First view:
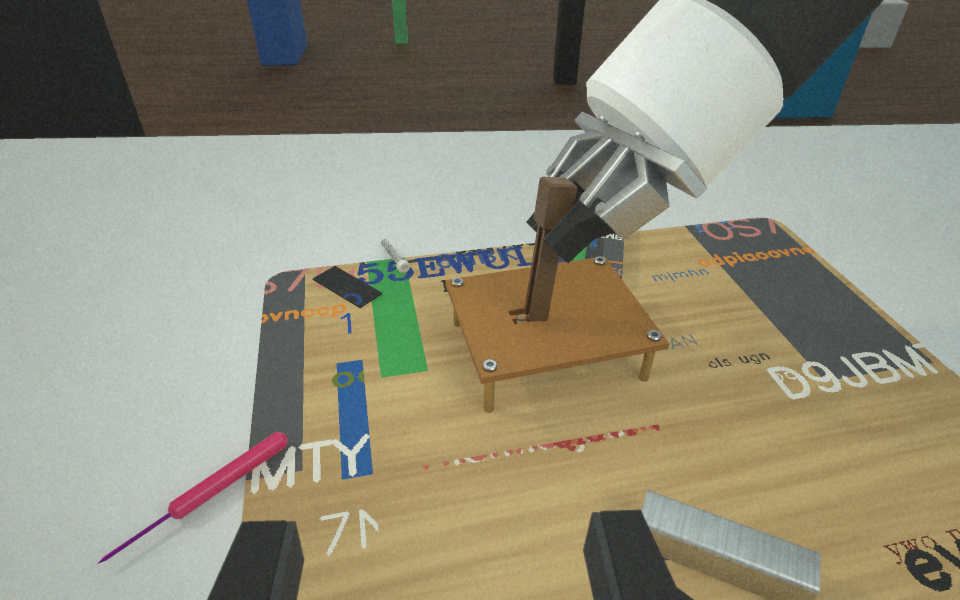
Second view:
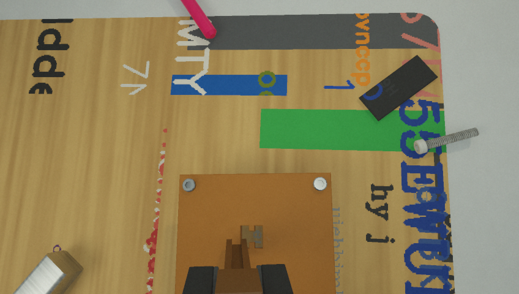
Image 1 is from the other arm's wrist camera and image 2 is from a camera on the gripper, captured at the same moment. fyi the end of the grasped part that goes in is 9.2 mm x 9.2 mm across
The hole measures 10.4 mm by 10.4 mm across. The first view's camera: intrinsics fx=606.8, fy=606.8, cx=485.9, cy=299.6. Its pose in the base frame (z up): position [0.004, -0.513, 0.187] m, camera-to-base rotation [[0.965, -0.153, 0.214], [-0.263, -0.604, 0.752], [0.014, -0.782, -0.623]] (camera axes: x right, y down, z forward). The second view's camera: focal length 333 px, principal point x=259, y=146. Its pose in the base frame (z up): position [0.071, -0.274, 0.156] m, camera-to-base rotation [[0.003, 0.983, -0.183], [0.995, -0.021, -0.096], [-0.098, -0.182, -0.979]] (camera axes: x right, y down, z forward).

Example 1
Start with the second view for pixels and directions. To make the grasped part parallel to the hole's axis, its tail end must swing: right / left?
Left
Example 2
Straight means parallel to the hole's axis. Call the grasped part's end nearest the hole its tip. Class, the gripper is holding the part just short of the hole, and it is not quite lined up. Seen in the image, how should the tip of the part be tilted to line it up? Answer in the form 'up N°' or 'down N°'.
down 9°
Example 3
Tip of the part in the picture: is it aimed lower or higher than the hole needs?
higher
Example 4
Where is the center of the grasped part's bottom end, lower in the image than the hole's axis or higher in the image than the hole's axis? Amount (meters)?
Lower, 0.0050 m
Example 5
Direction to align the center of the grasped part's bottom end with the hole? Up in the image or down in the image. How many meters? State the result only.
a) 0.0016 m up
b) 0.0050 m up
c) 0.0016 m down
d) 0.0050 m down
b
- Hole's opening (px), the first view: x=521, y=315
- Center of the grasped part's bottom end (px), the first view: x=535, y=316
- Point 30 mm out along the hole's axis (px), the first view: x=524, y=266
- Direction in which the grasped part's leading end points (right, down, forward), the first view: [-0.11, 0.89, 0.44]
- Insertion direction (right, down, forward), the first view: [-0.01, 0.78, 0.62]
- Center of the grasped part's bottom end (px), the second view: x=236, y=248
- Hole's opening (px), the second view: x=251, y=237
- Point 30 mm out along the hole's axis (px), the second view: x=242, y=243
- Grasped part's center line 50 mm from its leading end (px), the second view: x=237, y=291
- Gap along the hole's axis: 0.0035 m
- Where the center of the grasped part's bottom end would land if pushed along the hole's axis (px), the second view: x=237, y=247
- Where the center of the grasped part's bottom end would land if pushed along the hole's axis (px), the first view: x=535, y=322
